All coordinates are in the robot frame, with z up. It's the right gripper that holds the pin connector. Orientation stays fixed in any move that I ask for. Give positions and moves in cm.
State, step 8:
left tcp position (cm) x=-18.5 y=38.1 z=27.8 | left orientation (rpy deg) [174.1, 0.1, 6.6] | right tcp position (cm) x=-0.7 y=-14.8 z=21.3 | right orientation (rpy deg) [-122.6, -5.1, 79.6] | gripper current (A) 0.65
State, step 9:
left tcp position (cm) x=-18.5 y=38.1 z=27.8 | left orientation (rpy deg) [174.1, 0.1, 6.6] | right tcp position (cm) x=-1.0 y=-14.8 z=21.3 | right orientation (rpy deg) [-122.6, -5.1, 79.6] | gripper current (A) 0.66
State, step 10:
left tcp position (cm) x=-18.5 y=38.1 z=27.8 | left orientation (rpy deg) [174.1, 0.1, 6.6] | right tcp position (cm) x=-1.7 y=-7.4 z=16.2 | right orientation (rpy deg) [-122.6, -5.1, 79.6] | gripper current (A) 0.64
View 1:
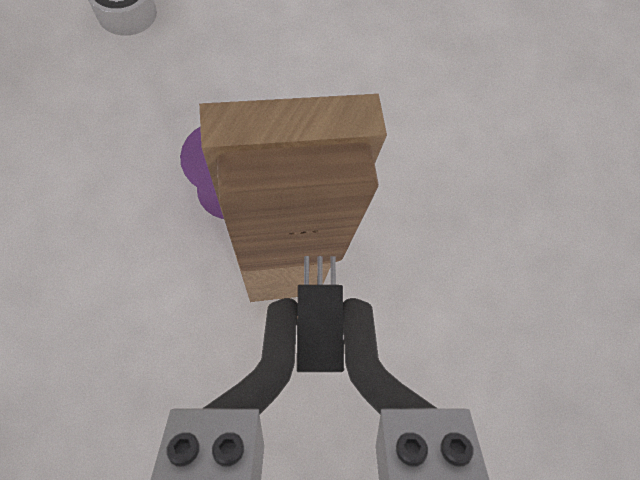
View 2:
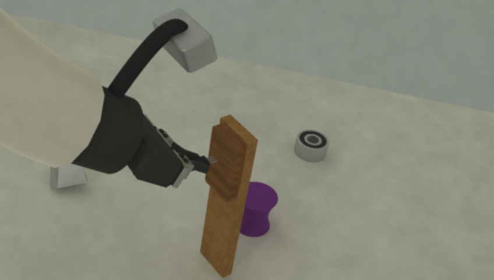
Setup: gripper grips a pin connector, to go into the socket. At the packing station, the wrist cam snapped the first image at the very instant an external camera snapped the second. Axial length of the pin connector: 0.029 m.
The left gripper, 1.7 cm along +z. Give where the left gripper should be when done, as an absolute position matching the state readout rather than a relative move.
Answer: x=-18.5 y=38.1 z=29.5
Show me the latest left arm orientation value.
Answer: [174.1, 0.1, 6.6]
